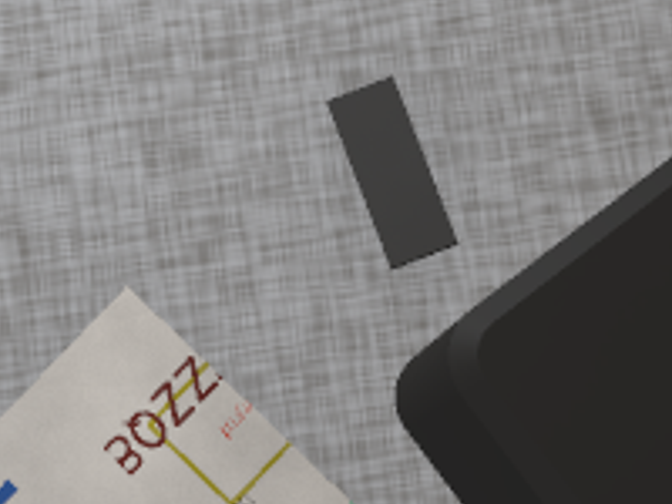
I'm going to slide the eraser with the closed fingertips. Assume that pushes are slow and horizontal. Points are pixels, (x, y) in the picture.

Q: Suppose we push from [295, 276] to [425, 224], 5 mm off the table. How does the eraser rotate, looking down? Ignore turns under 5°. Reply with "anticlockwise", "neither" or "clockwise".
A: anticlockwise

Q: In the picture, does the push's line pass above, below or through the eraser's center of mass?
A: Below it
